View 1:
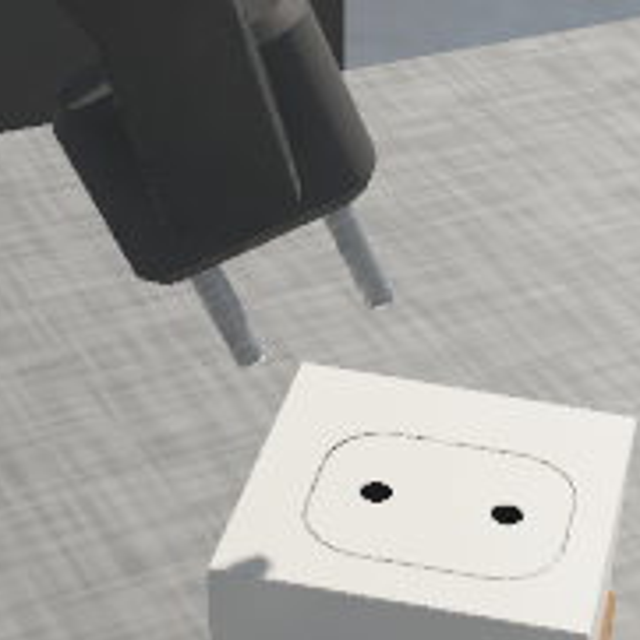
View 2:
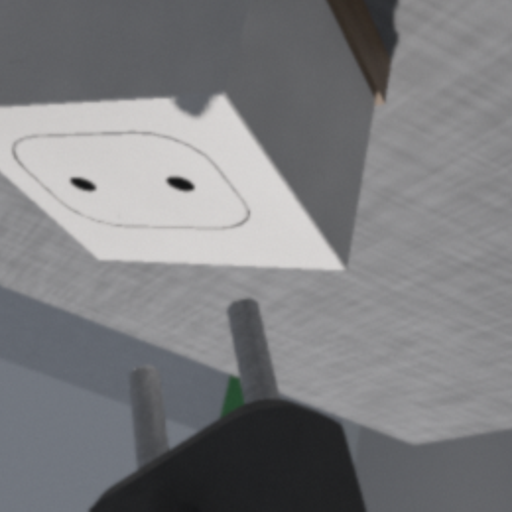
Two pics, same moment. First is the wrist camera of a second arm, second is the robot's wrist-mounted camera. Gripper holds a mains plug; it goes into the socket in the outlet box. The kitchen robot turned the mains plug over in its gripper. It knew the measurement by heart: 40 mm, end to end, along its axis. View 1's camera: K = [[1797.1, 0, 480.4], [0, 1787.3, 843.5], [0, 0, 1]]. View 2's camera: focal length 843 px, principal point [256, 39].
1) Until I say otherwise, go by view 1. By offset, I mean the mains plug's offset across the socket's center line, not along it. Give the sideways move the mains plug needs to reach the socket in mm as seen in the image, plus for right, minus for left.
+17.9 mm

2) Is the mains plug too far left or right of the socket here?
left

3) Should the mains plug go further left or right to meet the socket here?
right

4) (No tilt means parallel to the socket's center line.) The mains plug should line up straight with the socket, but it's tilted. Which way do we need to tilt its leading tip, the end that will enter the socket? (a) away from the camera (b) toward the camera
a

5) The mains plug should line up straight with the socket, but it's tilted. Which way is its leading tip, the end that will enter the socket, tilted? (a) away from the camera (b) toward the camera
b

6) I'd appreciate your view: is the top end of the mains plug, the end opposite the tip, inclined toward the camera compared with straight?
No

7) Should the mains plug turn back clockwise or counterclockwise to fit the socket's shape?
clockwise

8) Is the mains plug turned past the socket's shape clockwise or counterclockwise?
counterclockwise

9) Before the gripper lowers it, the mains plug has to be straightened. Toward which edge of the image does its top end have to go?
Right

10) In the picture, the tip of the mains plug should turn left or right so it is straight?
left

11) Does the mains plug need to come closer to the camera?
Yes.
